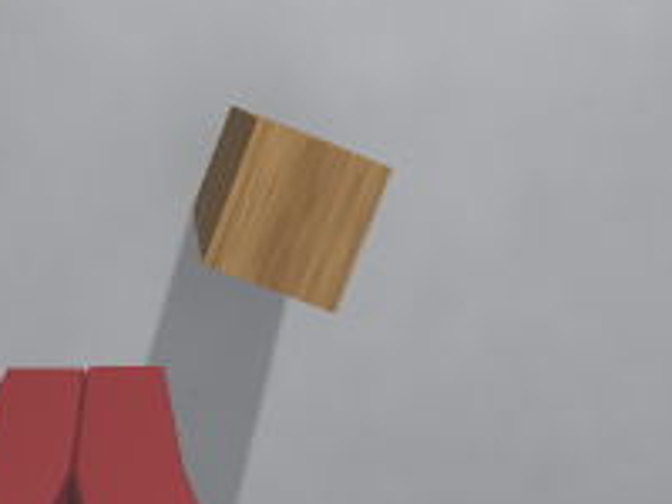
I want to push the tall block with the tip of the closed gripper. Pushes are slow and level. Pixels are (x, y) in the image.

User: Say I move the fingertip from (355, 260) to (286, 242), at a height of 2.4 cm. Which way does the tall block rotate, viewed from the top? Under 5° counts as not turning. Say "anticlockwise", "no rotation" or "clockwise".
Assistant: clockwise
